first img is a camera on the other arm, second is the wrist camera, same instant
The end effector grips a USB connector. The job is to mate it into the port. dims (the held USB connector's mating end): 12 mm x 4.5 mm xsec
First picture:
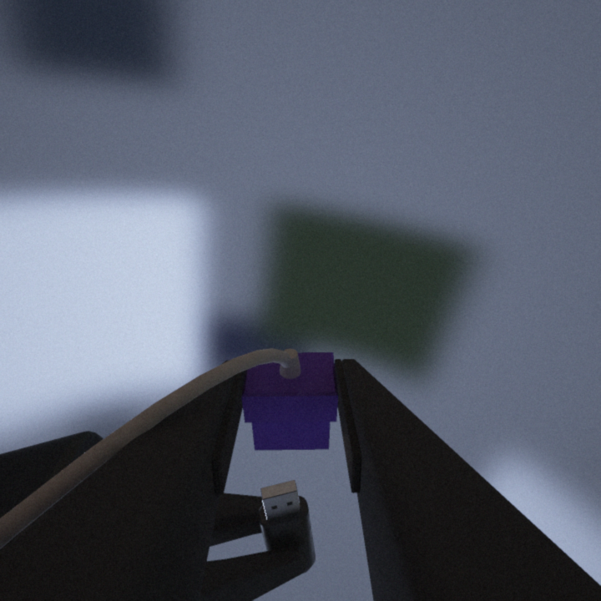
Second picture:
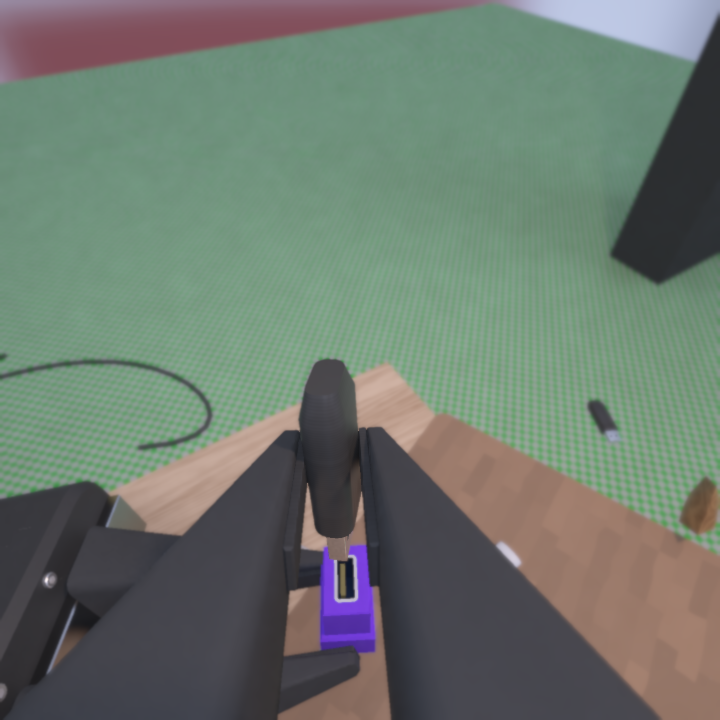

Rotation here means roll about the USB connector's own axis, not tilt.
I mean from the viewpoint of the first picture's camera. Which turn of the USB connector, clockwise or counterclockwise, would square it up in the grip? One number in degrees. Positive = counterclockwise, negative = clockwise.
-11.6
